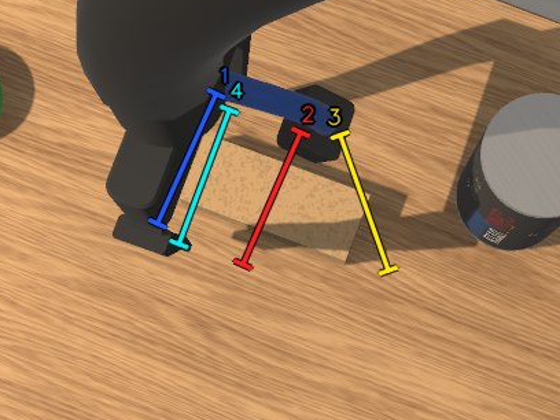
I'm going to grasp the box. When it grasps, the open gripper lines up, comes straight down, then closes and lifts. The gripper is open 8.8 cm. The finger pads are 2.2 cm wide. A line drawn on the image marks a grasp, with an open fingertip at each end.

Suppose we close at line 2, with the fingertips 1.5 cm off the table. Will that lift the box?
Yes
